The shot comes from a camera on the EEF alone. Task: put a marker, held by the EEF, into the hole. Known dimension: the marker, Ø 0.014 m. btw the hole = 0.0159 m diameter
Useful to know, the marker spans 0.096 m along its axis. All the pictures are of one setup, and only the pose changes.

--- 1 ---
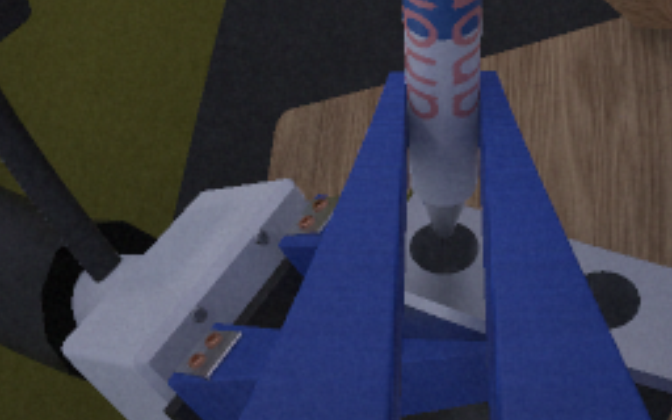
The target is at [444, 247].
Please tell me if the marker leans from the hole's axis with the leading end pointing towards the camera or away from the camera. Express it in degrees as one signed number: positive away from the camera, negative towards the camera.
0
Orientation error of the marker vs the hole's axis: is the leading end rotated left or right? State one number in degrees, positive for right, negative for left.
0
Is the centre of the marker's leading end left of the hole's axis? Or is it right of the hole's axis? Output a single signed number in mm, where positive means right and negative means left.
0.0
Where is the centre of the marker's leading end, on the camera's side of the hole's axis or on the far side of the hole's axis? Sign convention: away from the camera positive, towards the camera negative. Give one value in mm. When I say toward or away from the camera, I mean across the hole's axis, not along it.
0.0
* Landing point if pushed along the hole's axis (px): [444, 247]

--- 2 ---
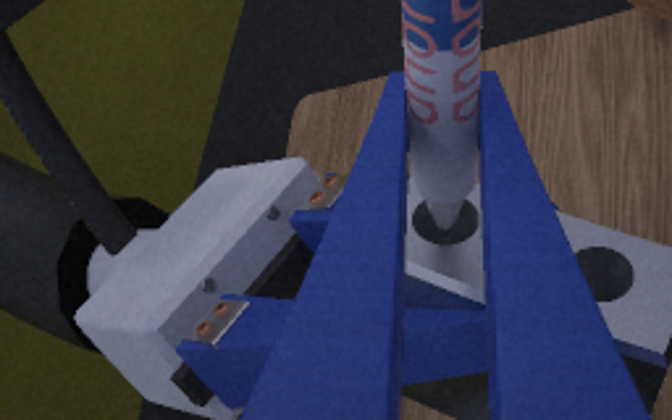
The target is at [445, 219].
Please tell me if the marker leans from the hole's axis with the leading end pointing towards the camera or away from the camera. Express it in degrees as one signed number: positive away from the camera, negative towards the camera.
+5
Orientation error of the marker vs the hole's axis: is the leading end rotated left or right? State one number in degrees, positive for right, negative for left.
0
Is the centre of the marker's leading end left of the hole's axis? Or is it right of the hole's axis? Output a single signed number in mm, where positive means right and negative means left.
-0.1
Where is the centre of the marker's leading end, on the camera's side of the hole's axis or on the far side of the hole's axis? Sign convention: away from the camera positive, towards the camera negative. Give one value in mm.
-5.1
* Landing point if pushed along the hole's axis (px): [445, 235]

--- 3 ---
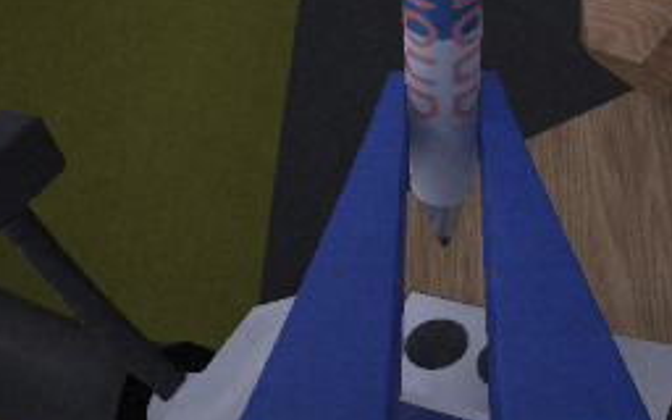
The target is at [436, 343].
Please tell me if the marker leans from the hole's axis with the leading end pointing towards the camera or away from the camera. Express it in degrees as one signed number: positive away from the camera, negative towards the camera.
+7
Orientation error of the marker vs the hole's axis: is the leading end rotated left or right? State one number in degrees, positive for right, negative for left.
-9
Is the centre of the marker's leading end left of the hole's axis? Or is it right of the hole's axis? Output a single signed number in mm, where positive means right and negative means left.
+8.5
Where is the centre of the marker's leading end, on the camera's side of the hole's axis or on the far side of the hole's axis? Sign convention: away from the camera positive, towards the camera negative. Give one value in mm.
+6.4
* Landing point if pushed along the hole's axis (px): [464, 315]

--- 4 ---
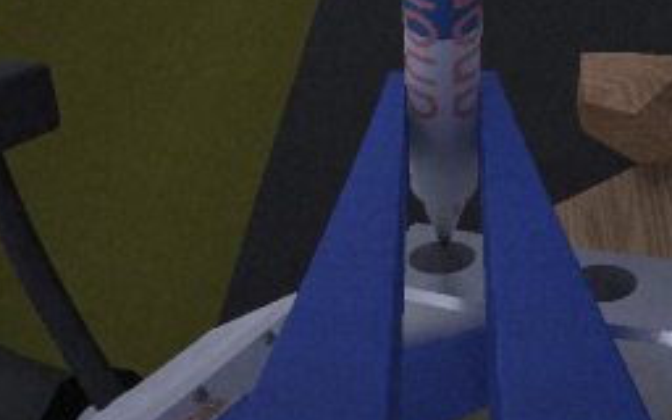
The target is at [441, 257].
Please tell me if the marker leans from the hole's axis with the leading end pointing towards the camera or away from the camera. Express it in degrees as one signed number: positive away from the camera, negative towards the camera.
+23
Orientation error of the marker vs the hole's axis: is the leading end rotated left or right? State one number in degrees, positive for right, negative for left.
-2
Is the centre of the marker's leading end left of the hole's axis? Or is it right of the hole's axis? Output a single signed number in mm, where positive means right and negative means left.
+0.7
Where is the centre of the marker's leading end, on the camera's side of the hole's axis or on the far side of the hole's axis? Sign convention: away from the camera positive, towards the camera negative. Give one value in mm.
-2.9
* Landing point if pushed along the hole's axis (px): [445, 262]

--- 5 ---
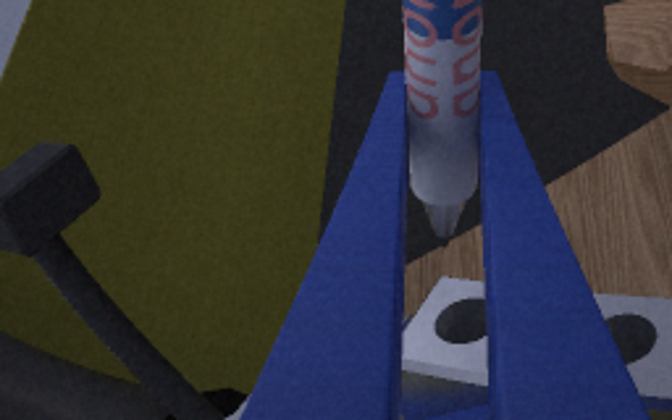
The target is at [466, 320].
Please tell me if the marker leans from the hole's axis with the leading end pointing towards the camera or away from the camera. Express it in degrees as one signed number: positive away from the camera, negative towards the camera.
+16
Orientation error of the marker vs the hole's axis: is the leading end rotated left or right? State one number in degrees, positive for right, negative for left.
-11
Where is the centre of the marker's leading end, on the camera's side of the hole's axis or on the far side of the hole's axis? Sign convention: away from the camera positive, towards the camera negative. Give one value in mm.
+3.7
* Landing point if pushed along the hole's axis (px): [466, 309]

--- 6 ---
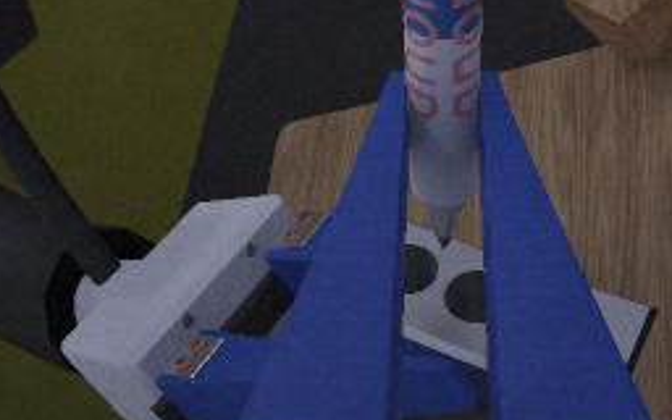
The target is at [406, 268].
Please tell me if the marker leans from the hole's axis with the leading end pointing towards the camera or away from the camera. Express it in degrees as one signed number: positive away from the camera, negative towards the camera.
0
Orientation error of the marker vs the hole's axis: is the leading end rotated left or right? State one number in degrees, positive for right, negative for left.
0
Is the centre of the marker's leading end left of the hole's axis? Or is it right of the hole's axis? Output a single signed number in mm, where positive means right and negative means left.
+9.1
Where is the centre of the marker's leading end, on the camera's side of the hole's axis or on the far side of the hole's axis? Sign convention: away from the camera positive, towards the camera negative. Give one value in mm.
-6.5
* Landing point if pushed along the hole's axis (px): [444, 288]

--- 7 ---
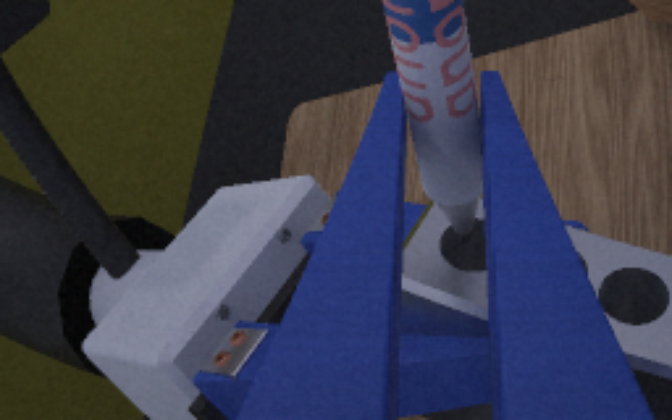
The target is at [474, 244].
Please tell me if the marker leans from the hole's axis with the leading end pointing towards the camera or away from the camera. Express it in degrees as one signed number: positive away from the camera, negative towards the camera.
+1
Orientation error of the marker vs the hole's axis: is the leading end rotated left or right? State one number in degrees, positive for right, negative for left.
+7
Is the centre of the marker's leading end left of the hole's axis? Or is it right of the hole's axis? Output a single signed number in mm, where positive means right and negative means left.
-1.8
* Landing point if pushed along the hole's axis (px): [466, 244]

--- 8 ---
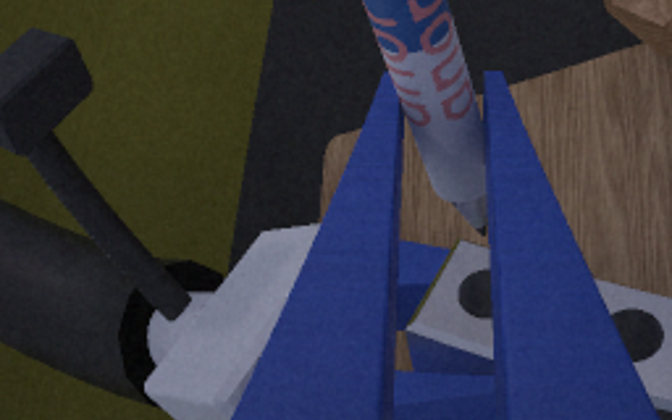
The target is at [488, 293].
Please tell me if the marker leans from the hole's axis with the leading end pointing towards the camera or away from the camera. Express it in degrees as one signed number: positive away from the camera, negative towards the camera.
+2
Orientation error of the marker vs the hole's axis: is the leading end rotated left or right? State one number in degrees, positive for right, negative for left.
+8
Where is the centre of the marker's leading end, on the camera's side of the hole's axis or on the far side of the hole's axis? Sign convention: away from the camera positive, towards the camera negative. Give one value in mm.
-3.0
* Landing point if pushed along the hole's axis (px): [488, 303]
